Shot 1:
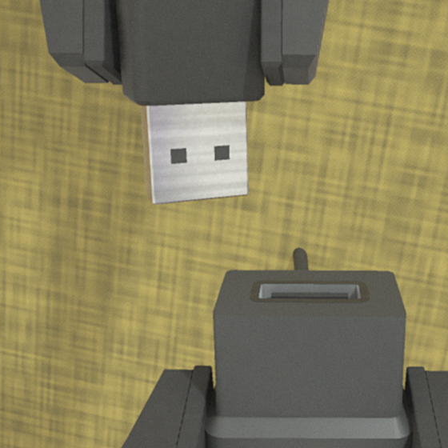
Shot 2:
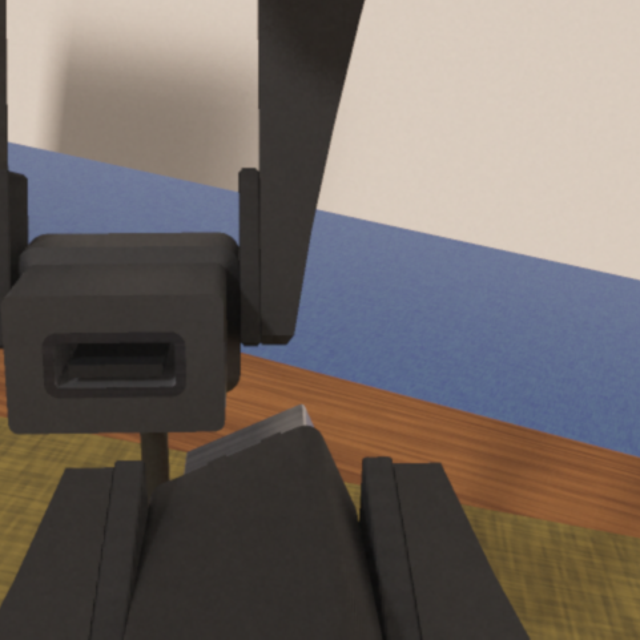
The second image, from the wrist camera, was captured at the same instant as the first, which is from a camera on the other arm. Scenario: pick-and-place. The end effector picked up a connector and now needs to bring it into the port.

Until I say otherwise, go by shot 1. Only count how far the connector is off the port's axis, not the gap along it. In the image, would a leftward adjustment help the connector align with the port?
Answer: No
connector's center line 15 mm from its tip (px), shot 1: [192, 73]
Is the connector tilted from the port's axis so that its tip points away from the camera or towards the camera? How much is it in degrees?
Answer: 0°
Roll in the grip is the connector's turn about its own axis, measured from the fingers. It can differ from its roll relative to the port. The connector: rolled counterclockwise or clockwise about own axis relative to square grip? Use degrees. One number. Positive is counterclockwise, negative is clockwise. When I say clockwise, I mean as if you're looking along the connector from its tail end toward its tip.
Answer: +23
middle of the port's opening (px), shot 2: [114, 365]
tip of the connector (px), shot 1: [197, 196]
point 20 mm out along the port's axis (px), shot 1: [310, 129]
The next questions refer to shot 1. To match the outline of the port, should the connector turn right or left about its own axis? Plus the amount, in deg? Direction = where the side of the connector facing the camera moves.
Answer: 23° left
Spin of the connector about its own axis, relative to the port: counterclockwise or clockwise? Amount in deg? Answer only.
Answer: 23° counterclockwise
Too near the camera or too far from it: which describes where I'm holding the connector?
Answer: Too far from it.
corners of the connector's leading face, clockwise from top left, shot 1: [145, 196], [238, 187], [249, 195], [153, 205]
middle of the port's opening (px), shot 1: [309, 291]
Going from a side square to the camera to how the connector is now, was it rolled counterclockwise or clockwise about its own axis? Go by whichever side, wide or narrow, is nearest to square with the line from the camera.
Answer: counterclockwise
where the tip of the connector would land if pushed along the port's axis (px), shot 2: [253, 405]
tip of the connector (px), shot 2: [253, 447]
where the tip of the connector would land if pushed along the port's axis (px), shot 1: [201, 277]
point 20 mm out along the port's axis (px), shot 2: [88, 442]
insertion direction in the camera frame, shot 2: [-0.03, -0.24, 0.97]
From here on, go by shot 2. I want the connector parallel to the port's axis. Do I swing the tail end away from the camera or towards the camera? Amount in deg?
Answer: 0°
